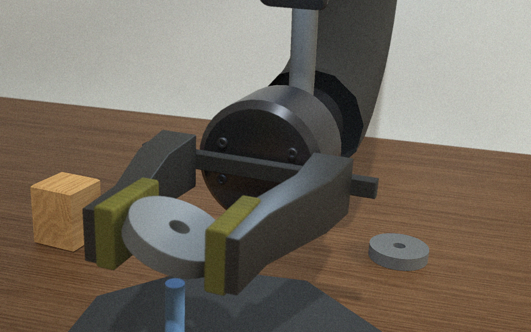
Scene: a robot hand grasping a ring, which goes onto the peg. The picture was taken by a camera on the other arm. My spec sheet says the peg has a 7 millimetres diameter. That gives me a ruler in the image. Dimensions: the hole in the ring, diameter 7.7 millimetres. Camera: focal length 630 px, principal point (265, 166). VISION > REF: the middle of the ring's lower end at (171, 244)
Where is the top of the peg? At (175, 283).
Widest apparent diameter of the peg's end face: 20 px
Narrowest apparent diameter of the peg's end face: 10 px
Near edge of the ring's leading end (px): (168, 276)
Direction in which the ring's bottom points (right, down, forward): [-0.40, 0.83, 0.39]
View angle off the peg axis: 61°
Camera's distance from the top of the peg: 23.2 cm
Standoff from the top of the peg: 15.2 mm
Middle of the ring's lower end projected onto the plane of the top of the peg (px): (171, 283)
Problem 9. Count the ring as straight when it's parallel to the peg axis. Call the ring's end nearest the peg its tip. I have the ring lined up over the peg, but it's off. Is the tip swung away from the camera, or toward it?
Away from the camera.
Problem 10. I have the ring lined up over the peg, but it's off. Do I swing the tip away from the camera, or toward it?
Toward the camera.
